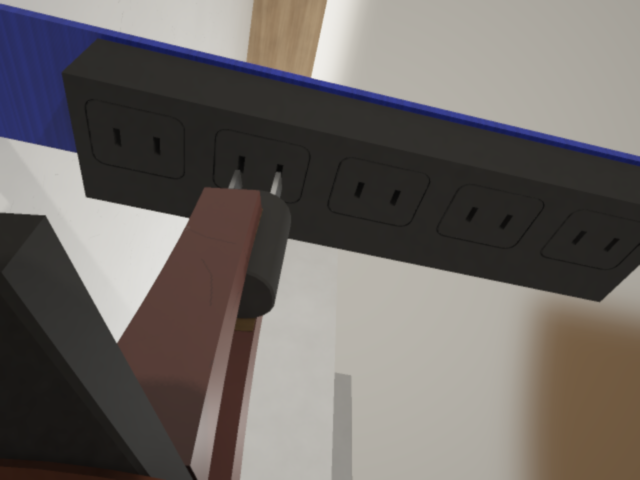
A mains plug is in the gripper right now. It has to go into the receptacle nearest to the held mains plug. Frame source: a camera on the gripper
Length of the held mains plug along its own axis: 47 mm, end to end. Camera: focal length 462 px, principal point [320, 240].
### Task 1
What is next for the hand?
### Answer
Twist the mains plug 12.2 degrees clockwise, as seen from its tail end. Move the mains plug 0.0006 m to the left and 0.0038 m away from the viewer. Then guide it straight in.
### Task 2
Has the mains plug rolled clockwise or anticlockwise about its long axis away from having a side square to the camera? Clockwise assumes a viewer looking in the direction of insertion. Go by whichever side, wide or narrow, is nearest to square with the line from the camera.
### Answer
Anticlockwise
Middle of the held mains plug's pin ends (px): [259, 178]
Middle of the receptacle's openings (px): [260, 168]
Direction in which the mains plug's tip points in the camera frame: [0.09, -0.70, 0.71]
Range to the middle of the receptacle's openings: 15.7 cm
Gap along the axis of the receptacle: 0.0099 m
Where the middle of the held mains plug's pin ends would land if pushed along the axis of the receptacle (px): [264, 160]
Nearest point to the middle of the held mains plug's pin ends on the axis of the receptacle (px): [254, 187]
